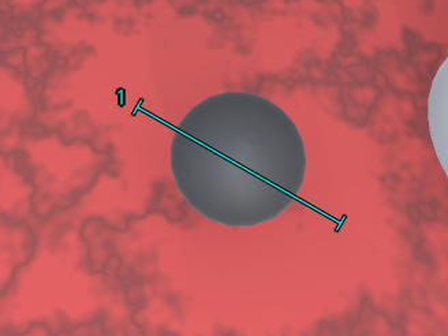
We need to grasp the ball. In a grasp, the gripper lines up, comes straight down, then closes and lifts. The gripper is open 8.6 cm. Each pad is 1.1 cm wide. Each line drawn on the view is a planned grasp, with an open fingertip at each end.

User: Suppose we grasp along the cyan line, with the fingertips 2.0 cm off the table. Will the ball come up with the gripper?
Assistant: Yes.
